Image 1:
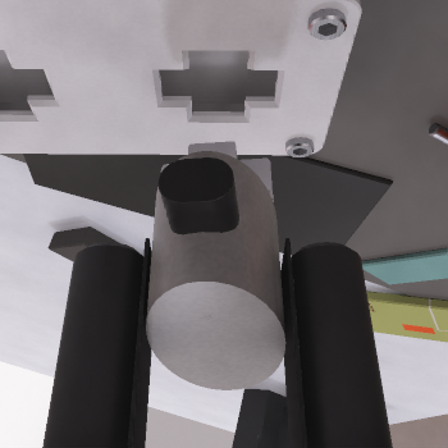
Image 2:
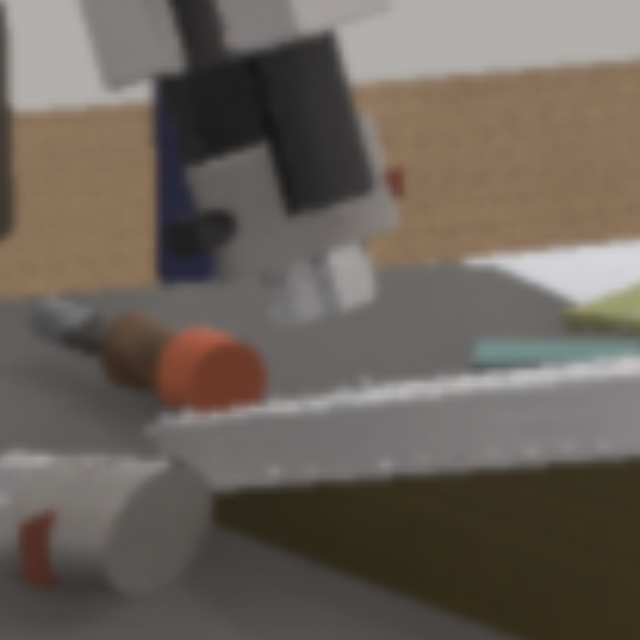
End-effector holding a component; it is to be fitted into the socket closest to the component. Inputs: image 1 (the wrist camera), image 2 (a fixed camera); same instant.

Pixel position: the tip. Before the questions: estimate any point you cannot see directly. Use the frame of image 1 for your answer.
(217, 173)

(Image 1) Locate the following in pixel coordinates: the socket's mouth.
(218, 89)

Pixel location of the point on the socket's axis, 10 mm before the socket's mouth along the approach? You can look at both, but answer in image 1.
(218, 135)

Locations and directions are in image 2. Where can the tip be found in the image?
(325, 311)

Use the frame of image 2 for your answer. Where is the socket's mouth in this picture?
(318, 399)

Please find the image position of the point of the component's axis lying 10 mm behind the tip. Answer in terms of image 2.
(311, 257)

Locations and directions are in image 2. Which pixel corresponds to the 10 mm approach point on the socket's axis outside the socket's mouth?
(310, 344)

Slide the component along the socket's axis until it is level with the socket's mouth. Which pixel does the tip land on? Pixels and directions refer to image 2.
(337, 396)

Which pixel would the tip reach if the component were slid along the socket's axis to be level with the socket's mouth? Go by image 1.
(218, 102)

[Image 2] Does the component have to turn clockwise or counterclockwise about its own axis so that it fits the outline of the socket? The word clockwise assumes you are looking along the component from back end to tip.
clockwise

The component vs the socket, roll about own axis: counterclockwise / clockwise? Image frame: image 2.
counterclockwise

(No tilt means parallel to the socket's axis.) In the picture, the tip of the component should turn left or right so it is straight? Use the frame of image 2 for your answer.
left

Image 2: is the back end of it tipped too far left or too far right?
left

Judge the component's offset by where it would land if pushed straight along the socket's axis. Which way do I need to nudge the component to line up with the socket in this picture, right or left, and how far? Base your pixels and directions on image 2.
Left, 3.7 mm

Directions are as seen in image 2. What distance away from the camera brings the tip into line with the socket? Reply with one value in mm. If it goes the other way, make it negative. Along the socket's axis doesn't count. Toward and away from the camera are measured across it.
-2.4

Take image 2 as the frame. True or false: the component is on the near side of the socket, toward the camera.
False

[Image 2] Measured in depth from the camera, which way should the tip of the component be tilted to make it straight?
Toward the camera

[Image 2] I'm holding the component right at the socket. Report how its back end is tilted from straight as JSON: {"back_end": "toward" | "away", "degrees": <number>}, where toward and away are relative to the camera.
{"back_end": "toward", "degrees": 4.6}

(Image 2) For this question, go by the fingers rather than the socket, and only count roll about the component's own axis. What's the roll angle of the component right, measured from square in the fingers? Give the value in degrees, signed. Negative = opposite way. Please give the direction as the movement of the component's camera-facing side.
5.7

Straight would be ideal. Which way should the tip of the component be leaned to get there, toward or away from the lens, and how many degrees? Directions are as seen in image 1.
Toward the lens, 8.8°

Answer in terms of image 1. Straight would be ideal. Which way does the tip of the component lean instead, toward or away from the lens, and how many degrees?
Away from the lens, 8.8°
